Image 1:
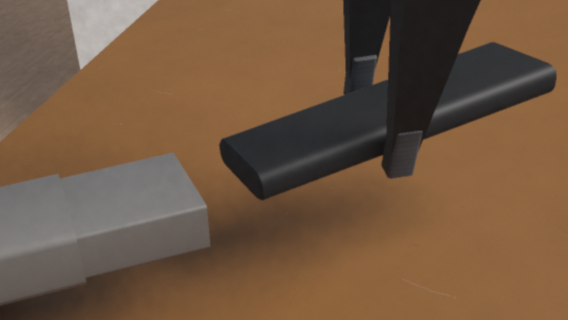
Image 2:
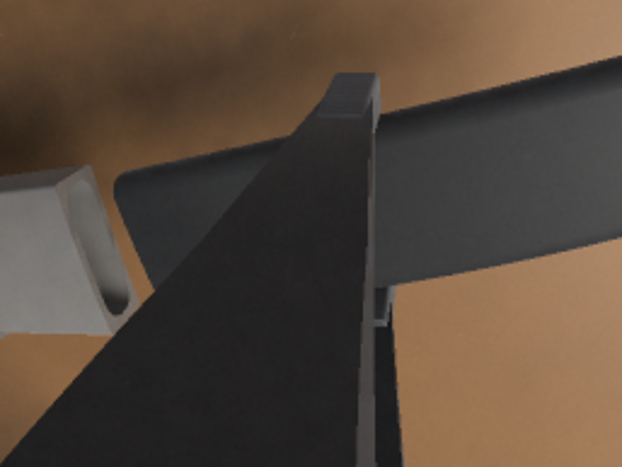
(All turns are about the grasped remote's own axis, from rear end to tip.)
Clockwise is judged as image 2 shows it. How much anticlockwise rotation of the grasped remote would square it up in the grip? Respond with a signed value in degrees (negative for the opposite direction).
10
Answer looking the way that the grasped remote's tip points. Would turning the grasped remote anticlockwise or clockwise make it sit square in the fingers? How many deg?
10° anticlockwise
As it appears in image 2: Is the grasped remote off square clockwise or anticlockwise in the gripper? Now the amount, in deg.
10° clockwise
